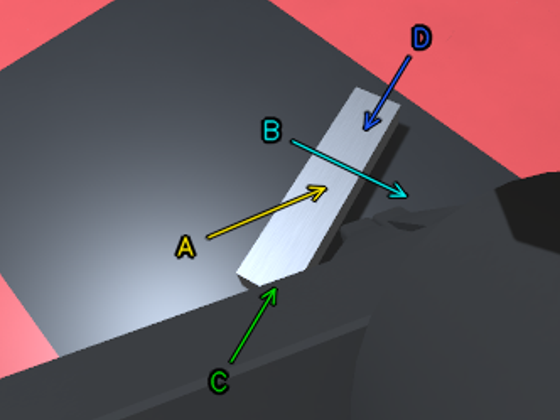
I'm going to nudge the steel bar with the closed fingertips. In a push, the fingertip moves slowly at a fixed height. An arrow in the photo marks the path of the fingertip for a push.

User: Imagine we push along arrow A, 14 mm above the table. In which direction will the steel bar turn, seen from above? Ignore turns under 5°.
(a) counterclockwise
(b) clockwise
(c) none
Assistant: a
